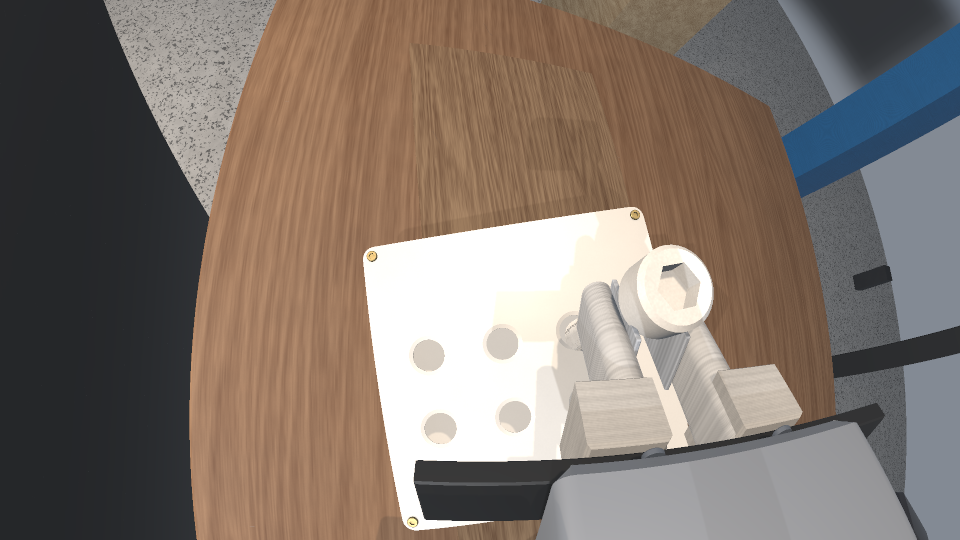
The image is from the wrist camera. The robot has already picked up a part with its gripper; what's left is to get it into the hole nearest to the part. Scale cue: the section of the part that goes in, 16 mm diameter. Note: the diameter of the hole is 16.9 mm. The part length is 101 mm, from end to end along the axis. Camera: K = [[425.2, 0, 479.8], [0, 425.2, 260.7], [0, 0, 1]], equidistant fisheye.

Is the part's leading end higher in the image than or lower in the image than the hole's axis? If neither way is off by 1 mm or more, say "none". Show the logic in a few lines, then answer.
Leading end at (579, 335), hole at (575, 330)
Gap along the axis ≈ 17.4 mm
Pushed straight in, it lands at (572, 338)
Its miss has a component of 7.5 px down in the image
Scale that way ≈ 1.87 px/mm
Offset = 7.5 / 1.87 = 4.0 mm
Answer: Lower
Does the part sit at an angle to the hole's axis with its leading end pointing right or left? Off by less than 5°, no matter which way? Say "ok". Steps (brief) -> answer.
Leading end at (579, 335)
50 mm back along its center line: (615, 318)
If it were straight, that would be at (609, 325)
The difference has a component of 7.0 px right
At about 2.5 px/mm, that's 7.0 / 2.5 = 2.8 mm
Its rear end leans asin(2.8 / 50) = 3° that way, so its leading end points left
Answer: ok
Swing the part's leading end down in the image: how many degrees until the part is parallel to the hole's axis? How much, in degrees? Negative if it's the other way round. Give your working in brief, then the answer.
Leading end at (579, 335)
50 mm back along its center line: (615, 318)
If it were straight, that would be at (609, 325)
The difference has a component of 7.0 px up in the image
At about 2.63 px/mm, that's 7.0 / 2.63 = 2.7 mm
Its rear end leans asin(2.7 / 50) = 3° that way, so its leading end points down in the image
Answer: -3
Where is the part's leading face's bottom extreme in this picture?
(580, 350)
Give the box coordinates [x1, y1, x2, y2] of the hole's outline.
[559, 314, 590, 346]
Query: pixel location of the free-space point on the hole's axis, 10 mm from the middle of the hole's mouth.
(579, 328)
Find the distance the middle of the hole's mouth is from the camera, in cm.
22.8 cm
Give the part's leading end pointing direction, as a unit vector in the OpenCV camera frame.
[-0.05, 0.29, 0.95]
